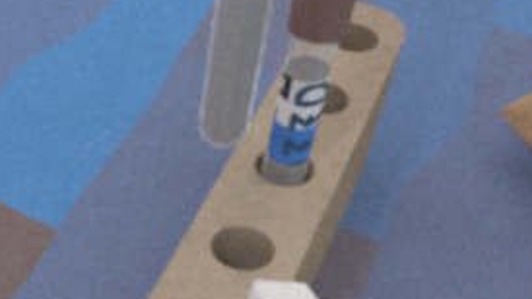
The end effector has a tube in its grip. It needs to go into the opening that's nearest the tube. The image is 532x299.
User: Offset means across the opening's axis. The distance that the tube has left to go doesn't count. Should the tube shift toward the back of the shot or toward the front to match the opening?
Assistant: Toward the front
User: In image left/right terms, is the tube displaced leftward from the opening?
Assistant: Yes
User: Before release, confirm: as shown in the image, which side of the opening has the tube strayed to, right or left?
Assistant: Left
